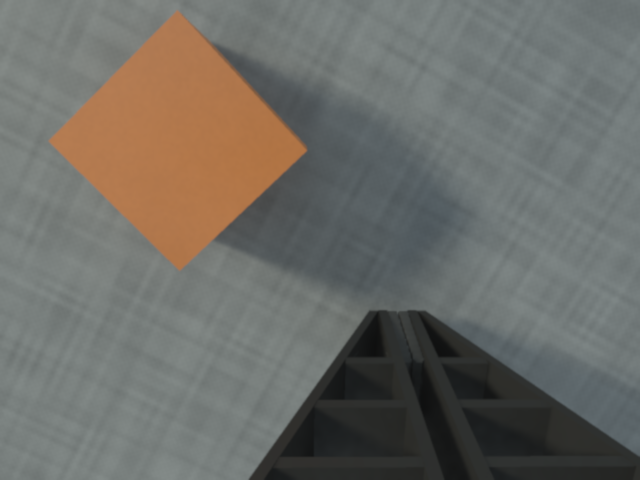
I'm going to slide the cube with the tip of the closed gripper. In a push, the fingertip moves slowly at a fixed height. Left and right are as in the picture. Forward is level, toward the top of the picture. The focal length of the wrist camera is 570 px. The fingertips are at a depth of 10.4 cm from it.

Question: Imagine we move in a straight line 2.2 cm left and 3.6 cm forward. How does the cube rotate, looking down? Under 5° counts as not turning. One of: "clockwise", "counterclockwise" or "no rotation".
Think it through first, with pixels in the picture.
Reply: The push goes from (394, 346) to (269, 143).
In the picture, it goes mostly up.
The center of mass is at (195, 144). Projected to the push's height, it's at (203, 143).
The push's line passes right of the center of mass.
Pushing up, right of the center of mass, turns it counterclockwise.
Answer: counterclockwise

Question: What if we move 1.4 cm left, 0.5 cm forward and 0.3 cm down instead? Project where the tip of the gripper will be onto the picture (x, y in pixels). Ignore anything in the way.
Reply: (319, 315)
